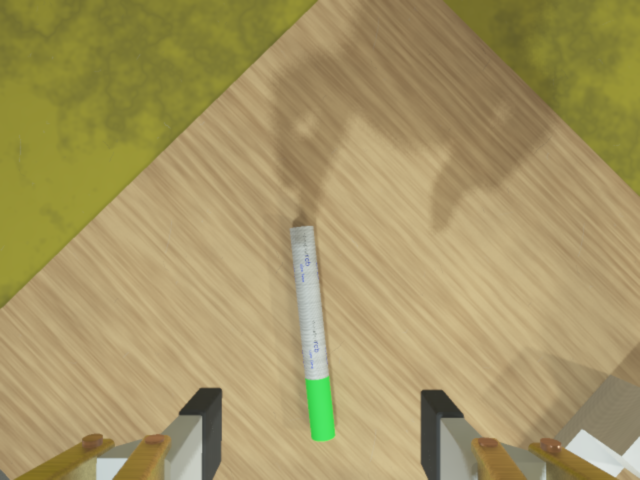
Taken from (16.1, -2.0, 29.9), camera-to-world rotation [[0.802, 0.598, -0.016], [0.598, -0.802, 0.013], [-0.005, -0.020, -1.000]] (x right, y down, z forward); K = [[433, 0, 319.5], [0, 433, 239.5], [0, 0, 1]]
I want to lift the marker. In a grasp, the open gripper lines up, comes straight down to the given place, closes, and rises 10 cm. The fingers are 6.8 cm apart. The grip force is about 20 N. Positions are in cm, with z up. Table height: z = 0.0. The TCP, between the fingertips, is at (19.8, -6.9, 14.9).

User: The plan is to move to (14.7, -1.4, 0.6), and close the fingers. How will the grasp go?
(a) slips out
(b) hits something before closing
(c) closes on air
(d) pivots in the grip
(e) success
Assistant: e

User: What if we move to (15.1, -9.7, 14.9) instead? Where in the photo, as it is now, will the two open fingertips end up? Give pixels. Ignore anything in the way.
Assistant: (64, 407) and (261, 409)

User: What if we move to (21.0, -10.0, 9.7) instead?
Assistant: (230, 449) and (377, 450)
